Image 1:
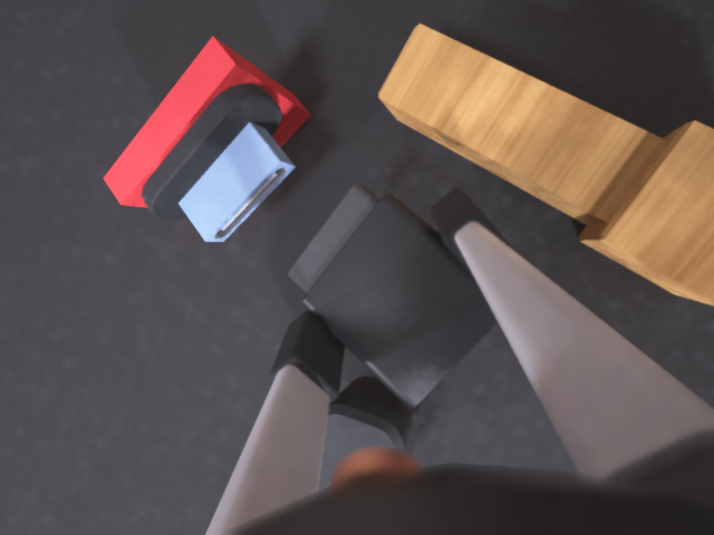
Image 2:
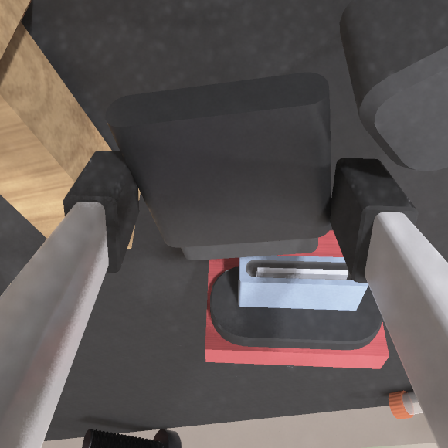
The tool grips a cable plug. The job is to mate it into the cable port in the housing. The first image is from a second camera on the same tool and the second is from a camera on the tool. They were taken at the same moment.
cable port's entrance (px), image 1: x=249, y=204
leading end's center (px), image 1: x=323, y=230
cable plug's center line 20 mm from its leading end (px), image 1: x=376, y=278
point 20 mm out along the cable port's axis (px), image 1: x=285, y=253
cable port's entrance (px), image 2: x=302, y=269
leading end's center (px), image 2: x=249, y=247
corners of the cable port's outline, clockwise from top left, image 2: x=246, y=259, x=358, y=262, x=361, y=280, x=246, y=277
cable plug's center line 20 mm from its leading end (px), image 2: x=237, y=199
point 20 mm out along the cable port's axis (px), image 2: x=312, y=232
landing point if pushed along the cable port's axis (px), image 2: x=245, y=295
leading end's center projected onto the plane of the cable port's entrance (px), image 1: x=270, y=162
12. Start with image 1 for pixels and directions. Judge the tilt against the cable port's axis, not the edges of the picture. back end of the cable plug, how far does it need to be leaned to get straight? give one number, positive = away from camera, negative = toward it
+4°
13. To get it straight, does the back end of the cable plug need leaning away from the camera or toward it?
Away from the camera
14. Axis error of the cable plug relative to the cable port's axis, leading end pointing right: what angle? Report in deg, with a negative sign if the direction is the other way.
-9
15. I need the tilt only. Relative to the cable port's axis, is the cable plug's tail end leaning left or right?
right
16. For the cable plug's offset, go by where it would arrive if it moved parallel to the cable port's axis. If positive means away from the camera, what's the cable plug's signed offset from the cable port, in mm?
-14.2 mm
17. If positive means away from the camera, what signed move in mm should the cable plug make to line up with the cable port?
+14.2 mm
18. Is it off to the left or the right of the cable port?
right
